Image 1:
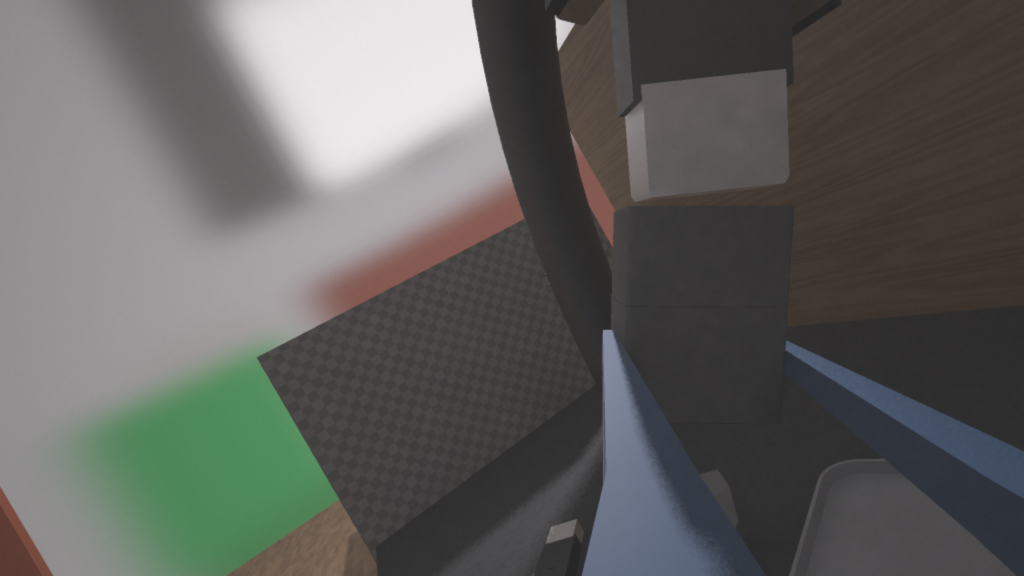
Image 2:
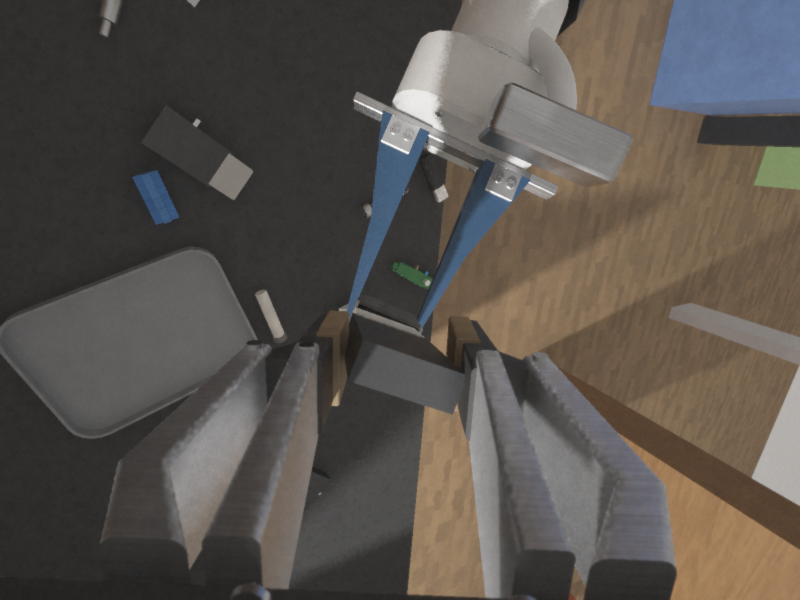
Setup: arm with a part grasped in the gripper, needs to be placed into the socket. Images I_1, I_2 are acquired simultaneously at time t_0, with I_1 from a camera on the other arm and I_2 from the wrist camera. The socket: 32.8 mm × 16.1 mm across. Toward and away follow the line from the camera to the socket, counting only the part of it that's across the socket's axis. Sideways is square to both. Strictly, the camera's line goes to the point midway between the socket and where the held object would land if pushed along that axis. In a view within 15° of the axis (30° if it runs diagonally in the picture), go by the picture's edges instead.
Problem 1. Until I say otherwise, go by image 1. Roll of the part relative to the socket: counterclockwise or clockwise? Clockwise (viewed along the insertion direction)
Counterclockwise

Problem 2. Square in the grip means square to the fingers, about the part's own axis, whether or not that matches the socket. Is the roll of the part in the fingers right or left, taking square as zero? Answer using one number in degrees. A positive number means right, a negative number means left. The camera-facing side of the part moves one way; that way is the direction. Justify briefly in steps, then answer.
Across its tip, its midline runs from [643, 199] to [767, 186]
Square in the fingers, that would run from [652, 197] to [752, 188]
So it's rolled about 19° left
So: -19

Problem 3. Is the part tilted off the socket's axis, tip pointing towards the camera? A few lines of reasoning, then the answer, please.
Tip at [705, 193]
30 mm back along its center line: [697, 59]
If it were straight, that would be at [710, 60]
The difference has a component of 3.3 px towards the camera
At about 1.71 px/mm, that's 3.3 / 1.71 = 1.9 mm
Its rear end leans asin(1.9 / 30) = 4° that way, so its tip points away from the camera
So: No

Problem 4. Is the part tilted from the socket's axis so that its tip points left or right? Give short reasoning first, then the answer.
Tip at [705, 193]
30 mm back along its center line: [697, 59]
If it were straight, that would be at [710, 60]
The difference has a component of 13.2 px left
At about 4.82 px/mm, that's 13.2 / 4.82 = 2.7 mm
Its rear end leans asin(2.7 / 30) = 5° that way, so its tip points right
So: Right
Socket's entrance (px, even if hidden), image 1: [696, 209]
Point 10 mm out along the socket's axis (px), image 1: [697, 166]
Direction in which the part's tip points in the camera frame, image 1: [0.11, 0.99, 0.12]
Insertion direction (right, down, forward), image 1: [0.00, 1.00, 0.10]
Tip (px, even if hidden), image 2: [379, 331]
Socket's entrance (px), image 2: [383, 331]
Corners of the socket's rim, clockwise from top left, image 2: [358, 303], [420, 329], [407, 358], [345, 333]
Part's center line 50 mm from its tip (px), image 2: [395, 356]
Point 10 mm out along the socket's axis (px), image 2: [383, 335]
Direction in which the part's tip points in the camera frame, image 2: [-0.16, -0.11, 0.98]
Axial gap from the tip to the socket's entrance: 3.8 mm
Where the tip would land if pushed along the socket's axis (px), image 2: [379, 329]
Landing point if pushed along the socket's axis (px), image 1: [704, 209]
